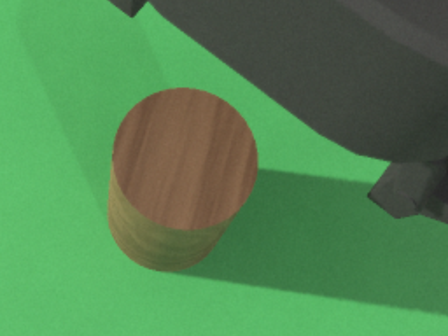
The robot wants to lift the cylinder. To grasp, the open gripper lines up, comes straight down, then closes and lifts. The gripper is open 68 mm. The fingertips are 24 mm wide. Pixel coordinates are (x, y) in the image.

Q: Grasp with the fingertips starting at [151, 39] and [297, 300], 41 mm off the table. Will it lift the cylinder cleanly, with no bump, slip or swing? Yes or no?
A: Yes
